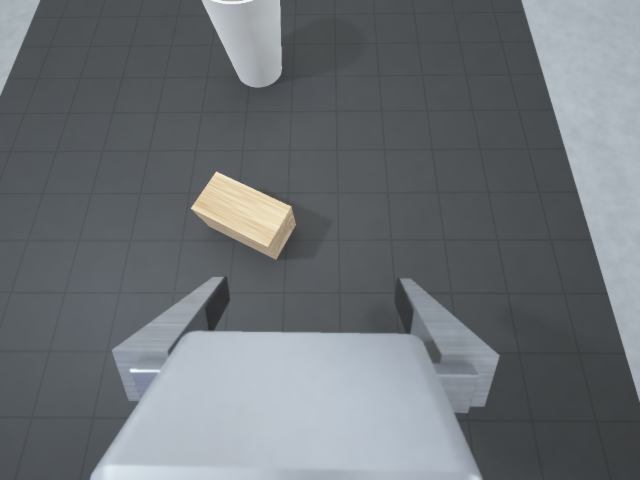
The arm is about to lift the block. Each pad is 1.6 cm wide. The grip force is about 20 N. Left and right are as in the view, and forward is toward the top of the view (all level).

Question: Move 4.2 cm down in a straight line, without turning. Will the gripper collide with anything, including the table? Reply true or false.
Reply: false
